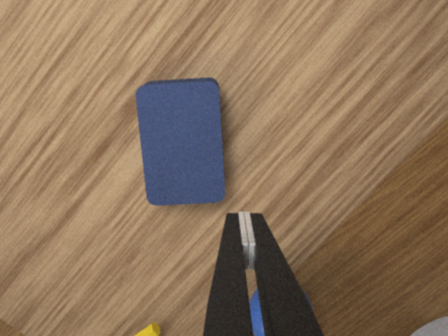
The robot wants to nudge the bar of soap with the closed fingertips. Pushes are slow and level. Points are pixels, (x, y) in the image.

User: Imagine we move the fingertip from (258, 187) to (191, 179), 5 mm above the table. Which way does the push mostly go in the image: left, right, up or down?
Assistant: left

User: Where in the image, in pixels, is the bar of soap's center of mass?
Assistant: (183, 140)

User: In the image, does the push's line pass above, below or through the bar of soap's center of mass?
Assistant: Below it

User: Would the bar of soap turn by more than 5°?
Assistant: Yes.
